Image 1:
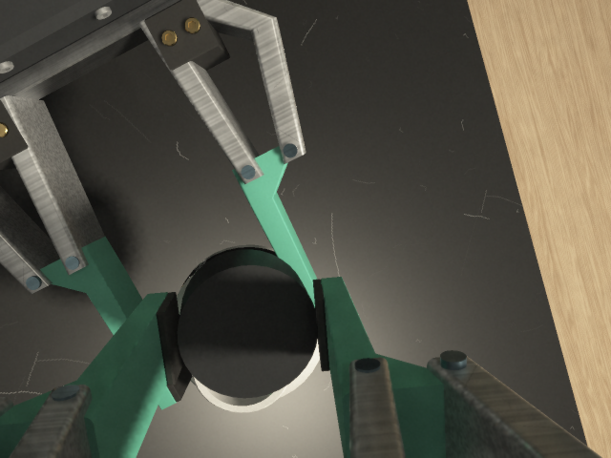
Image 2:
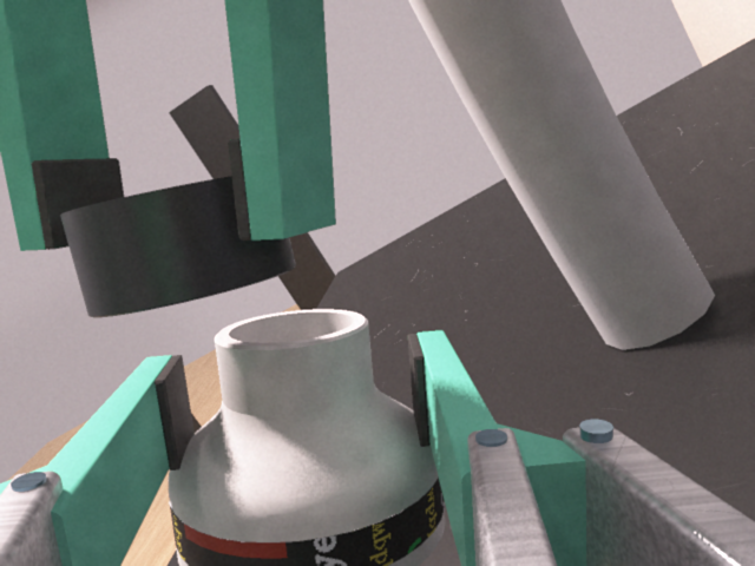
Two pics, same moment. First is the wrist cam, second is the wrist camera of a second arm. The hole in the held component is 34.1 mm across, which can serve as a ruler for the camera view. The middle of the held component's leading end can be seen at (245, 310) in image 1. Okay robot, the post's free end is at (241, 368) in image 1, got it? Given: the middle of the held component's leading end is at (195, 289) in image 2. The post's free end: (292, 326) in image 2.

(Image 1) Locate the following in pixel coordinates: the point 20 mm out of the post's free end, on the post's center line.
(235, 400)

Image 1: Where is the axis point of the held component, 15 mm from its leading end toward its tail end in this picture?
(248, 329)

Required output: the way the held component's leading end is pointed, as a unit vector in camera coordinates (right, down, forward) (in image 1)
[-0.16, -0.20, 0.97]

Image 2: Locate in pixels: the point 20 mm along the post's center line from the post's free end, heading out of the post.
(282, 235)

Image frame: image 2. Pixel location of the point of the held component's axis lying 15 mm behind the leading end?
(175, 209)

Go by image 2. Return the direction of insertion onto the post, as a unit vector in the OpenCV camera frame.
[0.08, 0.98, 0.17]

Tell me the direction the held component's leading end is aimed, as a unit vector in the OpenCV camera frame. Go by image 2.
[0.21, 0.97, 0.13]

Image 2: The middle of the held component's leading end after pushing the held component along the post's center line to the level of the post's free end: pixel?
(205, 359)

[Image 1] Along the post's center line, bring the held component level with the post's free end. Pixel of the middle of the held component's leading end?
(248, 295)

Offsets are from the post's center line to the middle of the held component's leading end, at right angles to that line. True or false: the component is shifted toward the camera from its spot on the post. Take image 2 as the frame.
True

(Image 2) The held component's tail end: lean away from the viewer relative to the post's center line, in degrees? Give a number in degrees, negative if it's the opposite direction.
3.5

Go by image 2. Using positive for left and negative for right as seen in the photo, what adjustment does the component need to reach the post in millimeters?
-18.0 mm

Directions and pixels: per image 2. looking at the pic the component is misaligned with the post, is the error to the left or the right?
to the left

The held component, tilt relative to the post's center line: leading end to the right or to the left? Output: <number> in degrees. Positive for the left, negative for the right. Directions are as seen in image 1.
7.1

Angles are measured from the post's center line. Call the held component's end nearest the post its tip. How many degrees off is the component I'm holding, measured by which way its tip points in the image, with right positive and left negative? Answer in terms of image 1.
-7.1°
